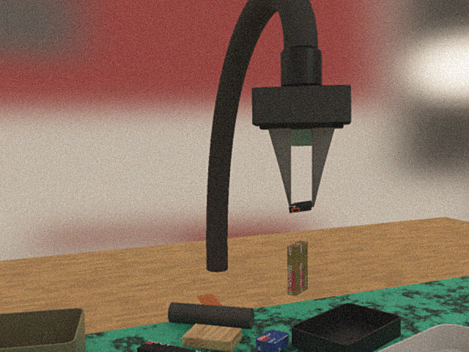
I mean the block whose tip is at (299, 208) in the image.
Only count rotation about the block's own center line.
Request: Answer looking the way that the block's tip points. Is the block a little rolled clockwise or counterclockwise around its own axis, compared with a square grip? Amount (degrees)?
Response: clockwise, 8 degrees
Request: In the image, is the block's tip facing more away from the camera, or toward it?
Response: toward
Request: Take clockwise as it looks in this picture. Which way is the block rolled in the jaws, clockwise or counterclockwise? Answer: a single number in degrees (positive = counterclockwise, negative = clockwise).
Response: 8
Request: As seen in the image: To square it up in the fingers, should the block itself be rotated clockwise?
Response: yes
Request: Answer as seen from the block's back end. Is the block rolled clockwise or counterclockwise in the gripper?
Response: clockwise
